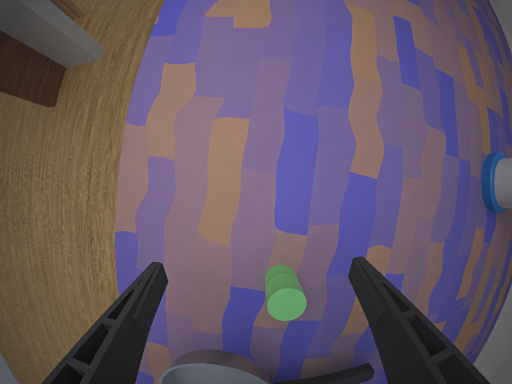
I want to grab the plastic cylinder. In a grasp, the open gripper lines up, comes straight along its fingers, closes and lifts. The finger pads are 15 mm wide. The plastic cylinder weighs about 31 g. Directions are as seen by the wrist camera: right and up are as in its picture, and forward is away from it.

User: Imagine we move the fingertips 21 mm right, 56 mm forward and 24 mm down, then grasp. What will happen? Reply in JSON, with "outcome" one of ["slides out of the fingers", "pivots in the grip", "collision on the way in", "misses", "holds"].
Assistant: {"outcome": "holds"}

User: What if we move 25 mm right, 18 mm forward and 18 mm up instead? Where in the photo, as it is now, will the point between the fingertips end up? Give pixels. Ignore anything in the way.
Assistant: (298, 233)
